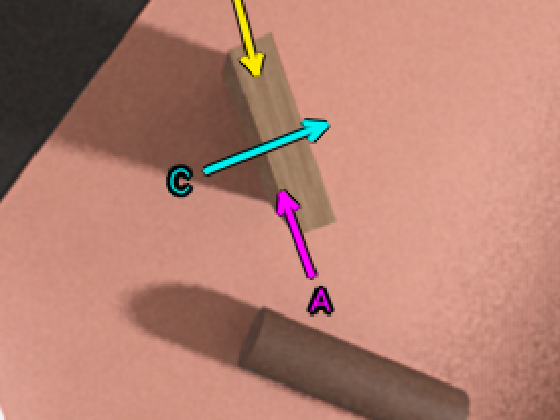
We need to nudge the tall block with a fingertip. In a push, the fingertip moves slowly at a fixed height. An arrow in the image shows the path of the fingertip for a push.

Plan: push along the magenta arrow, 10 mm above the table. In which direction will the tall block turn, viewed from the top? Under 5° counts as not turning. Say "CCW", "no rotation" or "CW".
no rotation
